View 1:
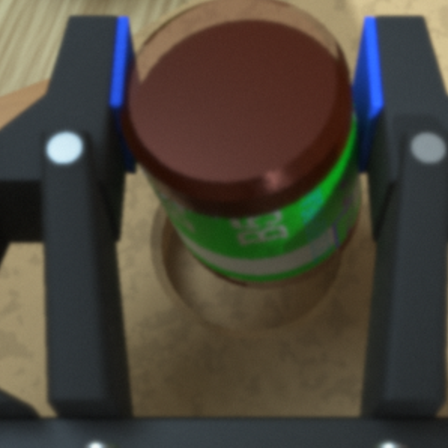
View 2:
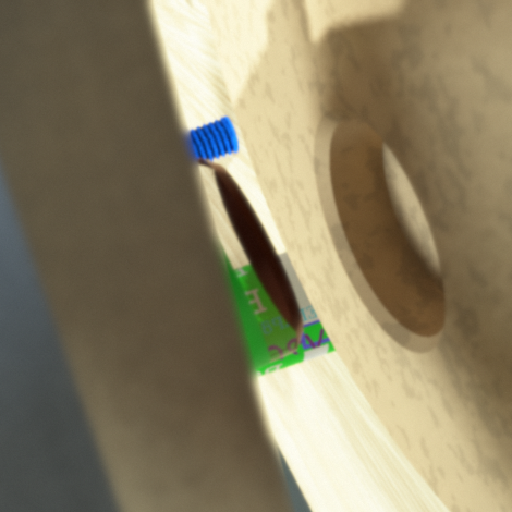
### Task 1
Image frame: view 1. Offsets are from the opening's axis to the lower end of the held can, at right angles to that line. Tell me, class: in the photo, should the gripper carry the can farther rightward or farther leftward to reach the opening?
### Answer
It should carry it farther leftward.

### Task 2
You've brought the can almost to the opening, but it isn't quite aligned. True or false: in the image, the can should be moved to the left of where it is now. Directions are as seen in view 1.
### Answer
True

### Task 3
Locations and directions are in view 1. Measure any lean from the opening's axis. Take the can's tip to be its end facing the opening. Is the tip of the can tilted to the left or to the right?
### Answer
The tip is tilted to the right.

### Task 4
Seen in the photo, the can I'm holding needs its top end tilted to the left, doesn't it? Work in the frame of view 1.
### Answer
No

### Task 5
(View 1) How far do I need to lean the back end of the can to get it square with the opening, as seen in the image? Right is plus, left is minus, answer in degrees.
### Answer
7°
